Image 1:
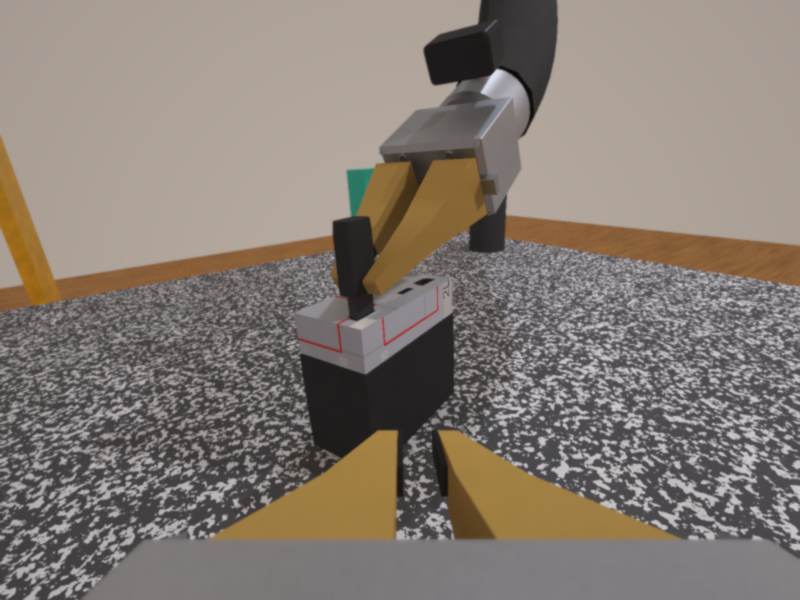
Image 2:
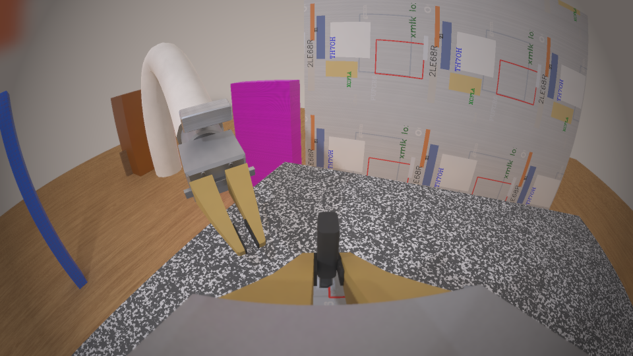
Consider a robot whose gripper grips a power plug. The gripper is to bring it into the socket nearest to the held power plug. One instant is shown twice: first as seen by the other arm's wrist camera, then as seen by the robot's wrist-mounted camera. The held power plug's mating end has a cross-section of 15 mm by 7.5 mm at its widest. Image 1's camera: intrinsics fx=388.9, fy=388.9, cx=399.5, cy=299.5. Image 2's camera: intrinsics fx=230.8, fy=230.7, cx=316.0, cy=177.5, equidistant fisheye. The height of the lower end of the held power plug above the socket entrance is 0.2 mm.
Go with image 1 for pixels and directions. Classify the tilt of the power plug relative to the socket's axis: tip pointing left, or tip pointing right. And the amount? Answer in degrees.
0.2 degrees right
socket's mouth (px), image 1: [360, 314]
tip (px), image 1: [360, 313]
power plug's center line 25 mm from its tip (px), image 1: [356, 270]
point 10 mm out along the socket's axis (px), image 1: [358, 297]
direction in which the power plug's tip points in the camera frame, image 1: [0.06, 0.94, 0.34]
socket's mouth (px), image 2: [325, 278]
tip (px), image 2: [325, 278]
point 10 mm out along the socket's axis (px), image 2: [326, 269]
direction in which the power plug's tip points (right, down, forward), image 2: [0.00, 0.89, 0.46]
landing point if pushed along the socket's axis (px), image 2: [325, 278]
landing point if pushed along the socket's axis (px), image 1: [360, 314]
